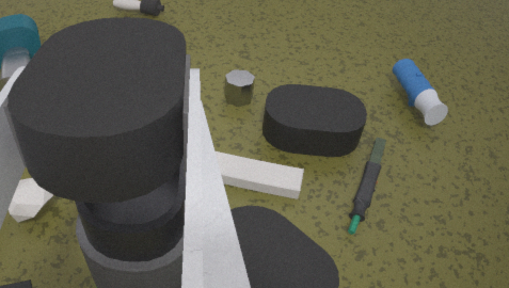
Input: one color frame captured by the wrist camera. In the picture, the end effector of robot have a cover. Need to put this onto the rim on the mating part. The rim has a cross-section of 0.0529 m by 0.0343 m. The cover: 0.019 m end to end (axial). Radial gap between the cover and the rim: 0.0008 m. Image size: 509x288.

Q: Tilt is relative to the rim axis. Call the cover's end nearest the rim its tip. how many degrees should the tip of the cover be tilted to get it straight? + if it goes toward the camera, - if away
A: -4°
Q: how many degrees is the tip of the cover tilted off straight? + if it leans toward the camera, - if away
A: +4°
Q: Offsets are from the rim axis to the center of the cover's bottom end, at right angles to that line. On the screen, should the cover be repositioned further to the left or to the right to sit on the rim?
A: It should be repositioned further to the right.
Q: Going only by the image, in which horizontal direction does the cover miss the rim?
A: Leftward
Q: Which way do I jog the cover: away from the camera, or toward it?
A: away
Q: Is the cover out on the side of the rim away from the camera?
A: No
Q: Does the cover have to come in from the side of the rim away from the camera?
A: No
